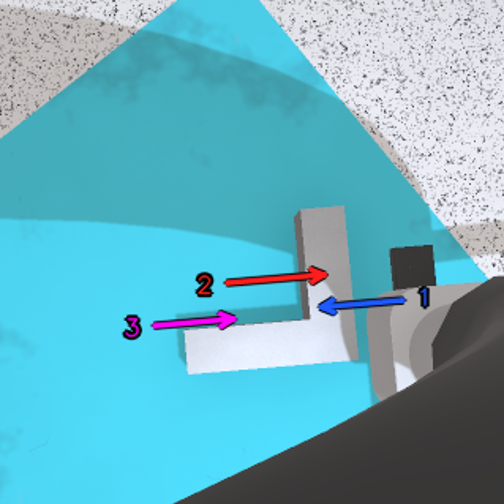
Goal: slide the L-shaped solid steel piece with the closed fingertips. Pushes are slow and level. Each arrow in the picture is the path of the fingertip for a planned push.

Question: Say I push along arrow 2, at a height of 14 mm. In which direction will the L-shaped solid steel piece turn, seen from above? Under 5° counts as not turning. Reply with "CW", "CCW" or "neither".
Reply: CW
